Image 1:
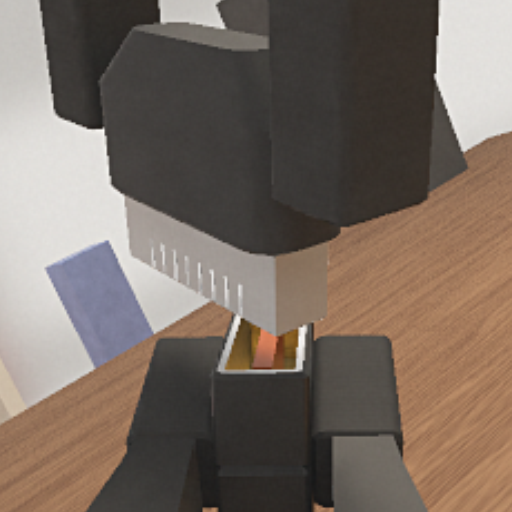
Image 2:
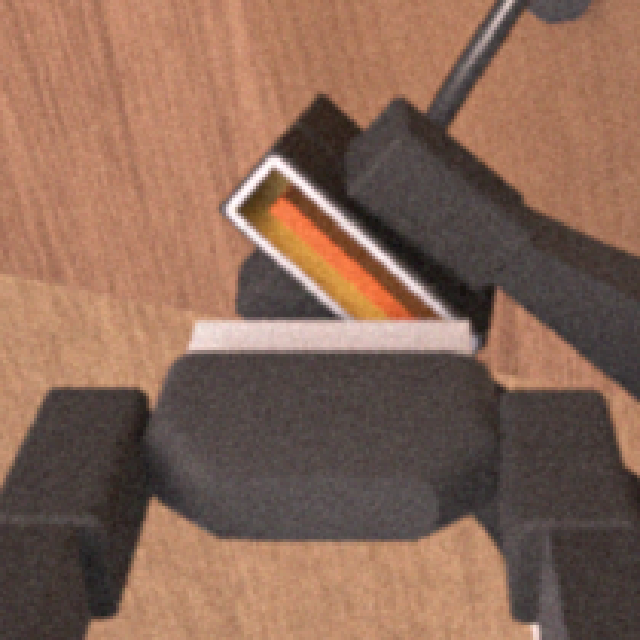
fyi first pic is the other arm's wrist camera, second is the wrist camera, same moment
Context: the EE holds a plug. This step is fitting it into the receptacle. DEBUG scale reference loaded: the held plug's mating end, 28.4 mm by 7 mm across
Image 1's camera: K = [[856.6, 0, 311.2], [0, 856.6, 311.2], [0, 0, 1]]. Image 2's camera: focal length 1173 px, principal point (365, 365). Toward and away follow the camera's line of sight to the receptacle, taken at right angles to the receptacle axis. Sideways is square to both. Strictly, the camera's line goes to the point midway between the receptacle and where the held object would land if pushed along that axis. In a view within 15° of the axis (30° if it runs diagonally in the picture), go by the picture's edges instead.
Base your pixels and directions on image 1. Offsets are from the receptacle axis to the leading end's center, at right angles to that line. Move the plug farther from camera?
Yes
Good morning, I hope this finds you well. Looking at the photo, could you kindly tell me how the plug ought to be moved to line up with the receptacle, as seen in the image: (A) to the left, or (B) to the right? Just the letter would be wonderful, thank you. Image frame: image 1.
B
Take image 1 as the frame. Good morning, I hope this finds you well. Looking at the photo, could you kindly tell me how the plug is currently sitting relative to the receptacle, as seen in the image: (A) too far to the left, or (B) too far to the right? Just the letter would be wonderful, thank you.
A
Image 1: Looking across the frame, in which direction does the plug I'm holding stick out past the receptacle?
To the left.
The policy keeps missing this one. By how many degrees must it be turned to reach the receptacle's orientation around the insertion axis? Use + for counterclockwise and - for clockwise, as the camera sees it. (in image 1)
-42°
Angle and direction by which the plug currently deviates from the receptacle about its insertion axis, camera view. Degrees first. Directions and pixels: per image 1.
42° counterclockwise
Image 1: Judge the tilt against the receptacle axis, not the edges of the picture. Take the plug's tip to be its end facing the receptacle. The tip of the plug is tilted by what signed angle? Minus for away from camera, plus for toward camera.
-10°
